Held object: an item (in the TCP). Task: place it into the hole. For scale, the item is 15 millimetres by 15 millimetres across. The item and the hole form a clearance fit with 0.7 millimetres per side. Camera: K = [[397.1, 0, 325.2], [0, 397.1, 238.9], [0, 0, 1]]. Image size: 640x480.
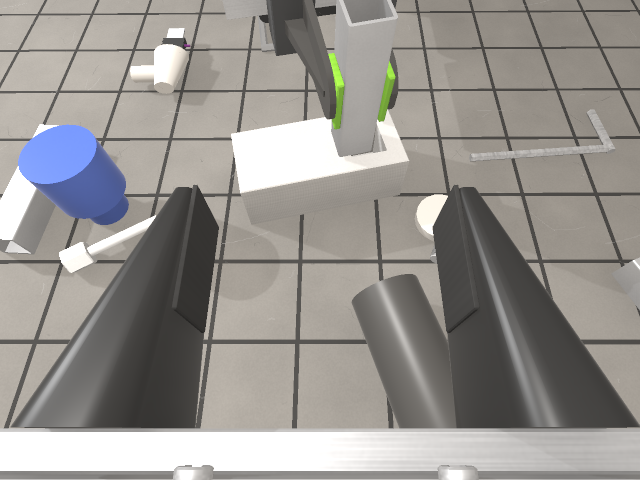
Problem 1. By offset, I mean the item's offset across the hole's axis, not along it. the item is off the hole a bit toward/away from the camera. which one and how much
toward, 3 mm
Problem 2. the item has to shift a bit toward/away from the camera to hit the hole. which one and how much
away, 3 mm
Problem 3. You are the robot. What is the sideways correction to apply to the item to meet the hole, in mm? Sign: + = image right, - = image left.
+6 mm
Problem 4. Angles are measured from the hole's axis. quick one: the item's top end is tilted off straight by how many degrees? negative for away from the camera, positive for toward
+5°
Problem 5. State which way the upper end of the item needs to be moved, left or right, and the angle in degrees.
Left, 2 degrees
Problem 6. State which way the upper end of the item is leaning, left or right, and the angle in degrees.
Right, 2 degrees
